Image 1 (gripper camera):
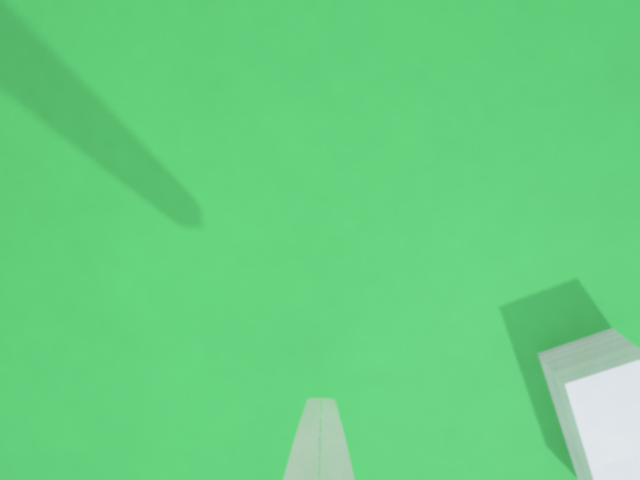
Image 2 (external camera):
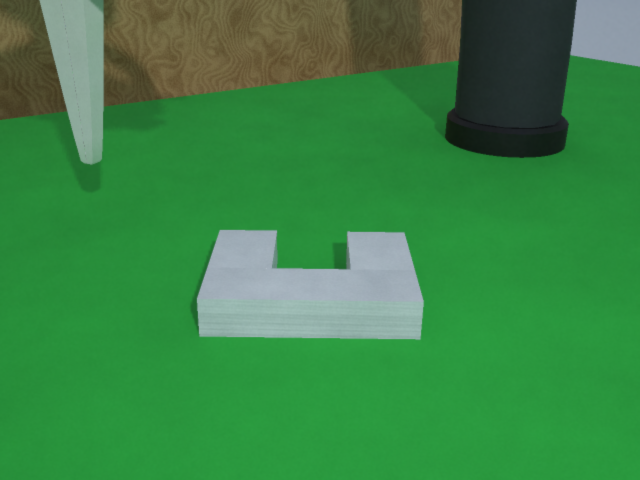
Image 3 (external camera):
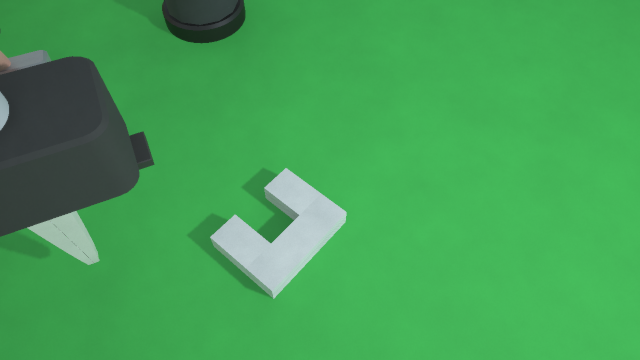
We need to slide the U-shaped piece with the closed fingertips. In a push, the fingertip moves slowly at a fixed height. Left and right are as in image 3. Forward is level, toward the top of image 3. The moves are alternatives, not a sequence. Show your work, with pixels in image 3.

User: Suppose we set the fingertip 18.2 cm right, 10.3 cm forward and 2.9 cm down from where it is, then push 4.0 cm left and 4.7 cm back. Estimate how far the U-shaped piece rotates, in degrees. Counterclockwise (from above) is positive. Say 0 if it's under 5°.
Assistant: Center of mass: (283, 232)
Path: (345, 165) to (299, 211)
Looking along the push, its line passes 0.4 cm right of the center of mass.
That leaves almost no lever to turn it.
Answer: 0

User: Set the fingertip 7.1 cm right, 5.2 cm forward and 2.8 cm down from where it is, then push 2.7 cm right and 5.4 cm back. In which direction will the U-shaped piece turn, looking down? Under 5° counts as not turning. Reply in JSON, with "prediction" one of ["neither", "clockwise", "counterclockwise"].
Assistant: Center of mass: (283, 232)
Path: (211, 214) to (238, 277)
Looking along the push, its line passes 4.6 cm right of the center of mass.
Pushing on the right turns it counterclockwise.
Answer: {"prediction": "counterclockwise"}

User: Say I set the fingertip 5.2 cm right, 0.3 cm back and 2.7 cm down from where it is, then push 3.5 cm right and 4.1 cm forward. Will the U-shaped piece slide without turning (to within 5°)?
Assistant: Center of mass: (283, 232)
Path: (176, 277) to (228, 229)
Looking along the push, its line passes 3.5 cm left of the center of mass.
Pushing on the left turns it clockwise.
Answer: No.

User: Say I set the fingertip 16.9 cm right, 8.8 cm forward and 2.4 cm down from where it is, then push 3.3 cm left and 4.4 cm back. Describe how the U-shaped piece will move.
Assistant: Center of mass: (283, 232)
Path: (331, 175) to (290, 221)
Looking along the push, its line passes 0.1 cm right of the center of mass.
That leaves almost no lever to turn it.
Answer: It slides along with almost no turn.

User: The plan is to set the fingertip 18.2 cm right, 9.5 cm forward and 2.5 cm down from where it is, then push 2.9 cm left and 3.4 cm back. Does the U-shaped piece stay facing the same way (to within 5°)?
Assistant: Center of mass: (283, 232)
Path: (345, 169) to (311, 203)
Looking along the push, its line passes 0.1 cm left of the center of mass.
That leaves almost no lever to turn it.
Answer: Yes

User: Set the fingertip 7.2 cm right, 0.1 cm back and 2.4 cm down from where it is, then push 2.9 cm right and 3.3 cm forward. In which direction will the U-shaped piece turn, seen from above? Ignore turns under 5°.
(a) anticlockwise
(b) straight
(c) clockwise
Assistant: Center of mass: (283, 232)
Path: (203, 274) to (245, 234)
Looking along the push, its line passes 2.0 cm left of the center of mass.
Pushing on the left turns it clockwise.
Answer: c

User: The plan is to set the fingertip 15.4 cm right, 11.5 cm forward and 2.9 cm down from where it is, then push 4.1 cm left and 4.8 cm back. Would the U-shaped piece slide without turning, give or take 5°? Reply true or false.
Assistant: Center of mass: (283, 232)
Path: (313, 154) to (263, 200)
Looking along the push, its line passes 3.3 cm right of the center of mass.
Pushing on the right turns it counterclockwise.
Answer: false
